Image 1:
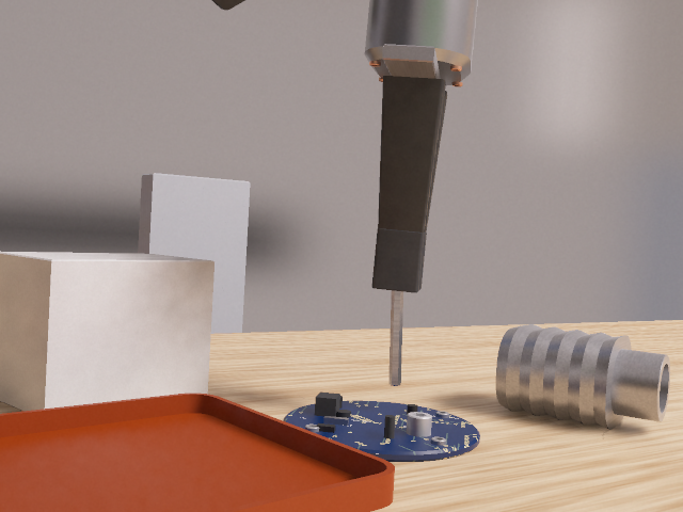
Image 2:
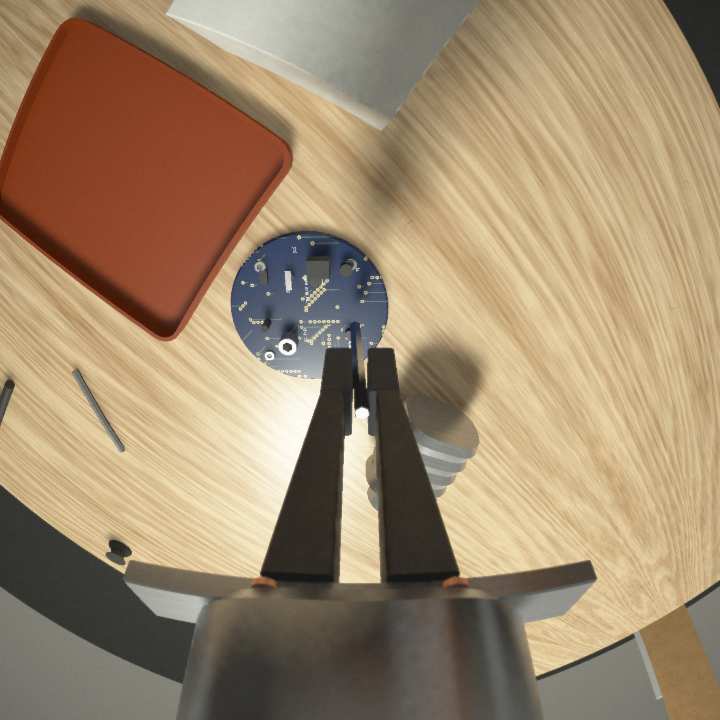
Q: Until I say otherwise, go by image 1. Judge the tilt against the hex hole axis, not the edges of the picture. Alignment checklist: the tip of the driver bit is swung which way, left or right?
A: right

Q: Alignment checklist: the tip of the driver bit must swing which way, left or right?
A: left

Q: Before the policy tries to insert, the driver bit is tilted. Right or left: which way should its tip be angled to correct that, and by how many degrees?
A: Left, 2 degrees

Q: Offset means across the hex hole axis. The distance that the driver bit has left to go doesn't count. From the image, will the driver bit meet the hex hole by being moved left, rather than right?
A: No

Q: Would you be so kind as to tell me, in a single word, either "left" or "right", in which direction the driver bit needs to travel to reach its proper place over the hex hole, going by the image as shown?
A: right

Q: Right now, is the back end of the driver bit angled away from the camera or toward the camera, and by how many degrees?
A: Away from the camera, 3 degrees

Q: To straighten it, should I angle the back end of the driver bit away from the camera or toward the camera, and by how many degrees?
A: Toward the camera, 3 degrees

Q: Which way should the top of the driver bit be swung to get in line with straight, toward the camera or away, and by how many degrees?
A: Toward the camera, 3°

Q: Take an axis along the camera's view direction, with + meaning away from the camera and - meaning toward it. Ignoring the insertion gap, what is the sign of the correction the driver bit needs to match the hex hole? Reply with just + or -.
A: -

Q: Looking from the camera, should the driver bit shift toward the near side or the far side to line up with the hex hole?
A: Near side
